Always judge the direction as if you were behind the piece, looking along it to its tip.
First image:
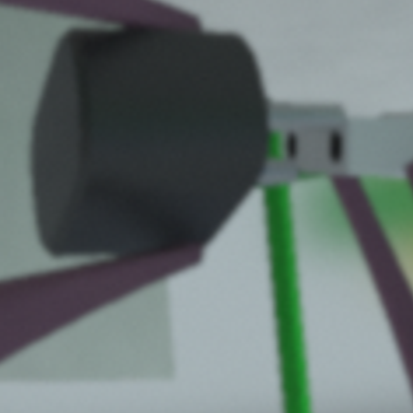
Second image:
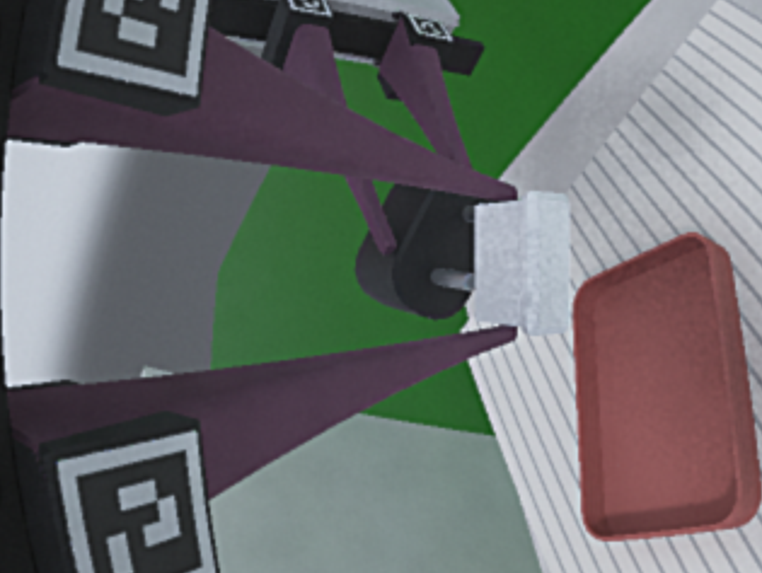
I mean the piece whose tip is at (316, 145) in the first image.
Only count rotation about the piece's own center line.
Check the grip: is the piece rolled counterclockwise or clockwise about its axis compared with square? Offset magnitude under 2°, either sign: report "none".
counterclockwise
